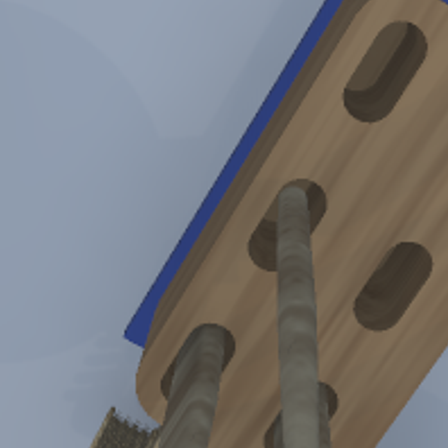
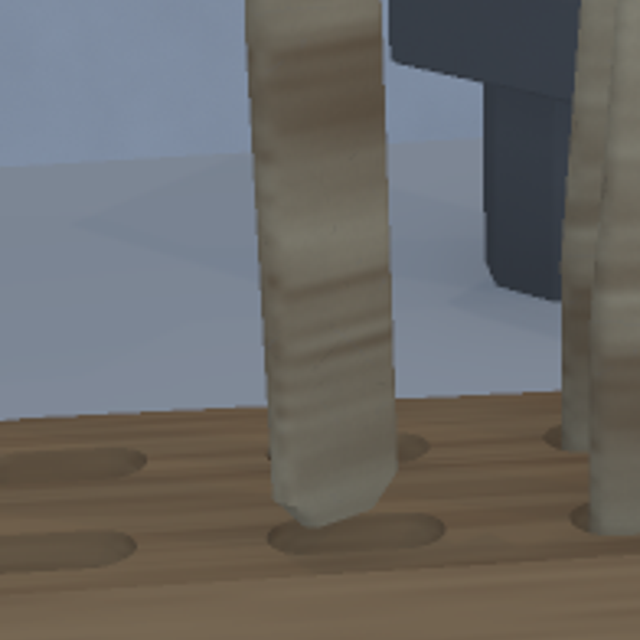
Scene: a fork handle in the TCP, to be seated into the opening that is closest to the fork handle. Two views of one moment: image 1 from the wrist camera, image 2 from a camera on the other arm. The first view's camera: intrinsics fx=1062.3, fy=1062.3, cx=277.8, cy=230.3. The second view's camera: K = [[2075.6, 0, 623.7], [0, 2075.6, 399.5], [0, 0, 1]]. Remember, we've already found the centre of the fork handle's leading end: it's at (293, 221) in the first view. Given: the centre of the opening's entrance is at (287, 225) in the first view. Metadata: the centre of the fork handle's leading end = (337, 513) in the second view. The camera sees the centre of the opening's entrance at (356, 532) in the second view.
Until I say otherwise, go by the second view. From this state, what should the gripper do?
Roll the fork handle 33 deg clockwise, as seen from its back end. Move the fork handle 2.2 mm to the right. Then slide it straight in.
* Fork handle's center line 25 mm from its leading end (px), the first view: (294, 263)
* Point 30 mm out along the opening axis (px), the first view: (288, 277)
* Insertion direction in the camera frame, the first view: [0.00, -0.30, 0.95]
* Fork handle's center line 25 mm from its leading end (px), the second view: (328, 314)
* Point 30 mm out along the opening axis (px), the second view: (346, 294)
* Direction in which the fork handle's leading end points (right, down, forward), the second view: [-0.01, 0.93, 0.37]
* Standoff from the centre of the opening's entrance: 2.6 mm
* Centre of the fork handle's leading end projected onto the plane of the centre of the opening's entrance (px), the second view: (338, 533)
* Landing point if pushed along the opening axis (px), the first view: (293, 217)
